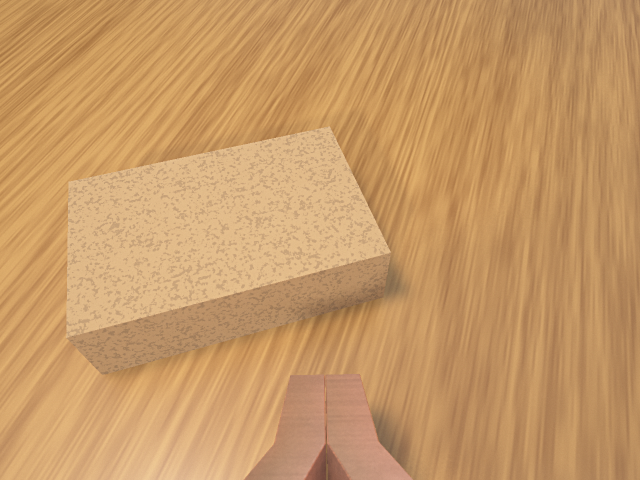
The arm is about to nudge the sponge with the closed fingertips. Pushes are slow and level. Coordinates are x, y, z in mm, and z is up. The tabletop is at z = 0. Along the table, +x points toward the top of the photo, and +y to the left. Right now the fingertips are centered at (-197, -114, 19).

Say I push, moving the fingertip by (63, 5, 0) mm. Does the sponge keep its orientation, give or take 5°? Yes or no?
No

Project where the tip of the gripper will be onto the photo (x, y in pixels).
(311, 223)

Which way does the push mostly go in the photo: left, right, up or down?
up

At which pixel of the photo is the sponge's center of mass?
(226, 239)

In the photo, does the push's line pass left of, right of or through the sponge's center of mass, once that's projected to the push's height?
Right of it
